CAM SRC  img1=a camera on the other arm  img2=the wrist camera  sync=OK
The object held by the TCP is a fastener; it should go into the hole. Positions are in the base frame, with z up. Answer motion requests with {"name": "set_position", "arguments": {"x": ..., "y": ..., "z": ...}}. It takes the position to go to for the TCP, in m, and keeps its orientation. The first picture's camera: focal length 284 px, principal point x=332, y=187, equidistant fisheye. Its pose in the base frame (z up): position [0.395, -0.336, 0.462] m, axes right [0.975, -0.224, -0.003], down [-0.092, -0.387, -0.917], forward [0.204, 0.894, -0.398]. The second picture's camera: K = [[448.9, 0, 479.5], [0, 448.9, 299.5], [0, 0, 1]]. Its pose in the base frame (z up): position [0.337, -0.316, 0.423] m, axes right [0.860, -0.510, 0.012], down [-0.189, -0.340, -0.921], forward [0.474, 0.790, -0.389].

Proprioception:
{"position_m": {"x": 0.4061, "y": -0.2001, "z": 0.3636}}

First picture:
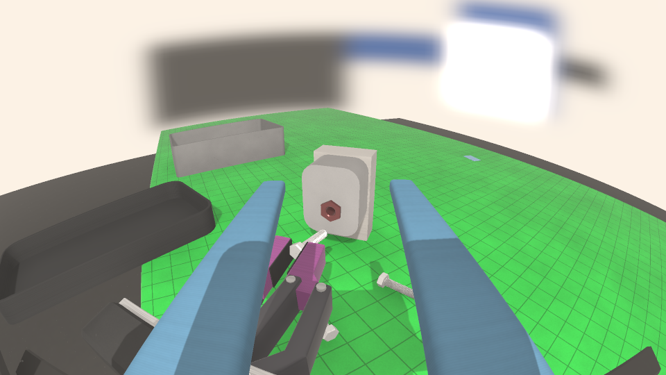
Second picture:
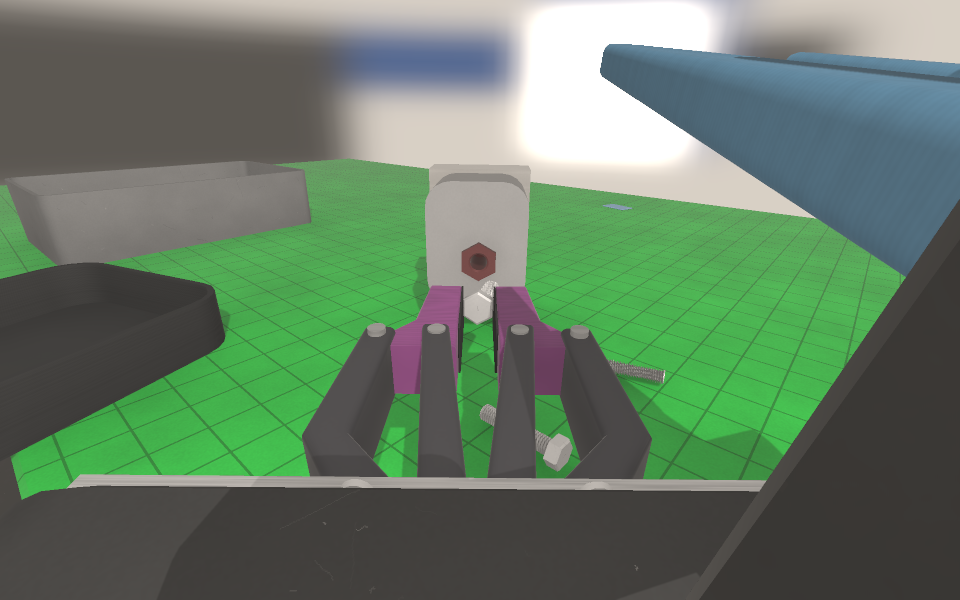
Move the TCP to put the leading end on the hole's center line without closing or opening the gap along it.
{"name": "set_position", "arguments": {"x": 0.4009, "y": -0.1967, "z": 0.3640}}
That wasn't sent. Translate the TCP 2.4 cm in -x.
{"name": "set_position", "arguments": {"x": 0.3821, "y": -0.2001, "z": 0.3636}}
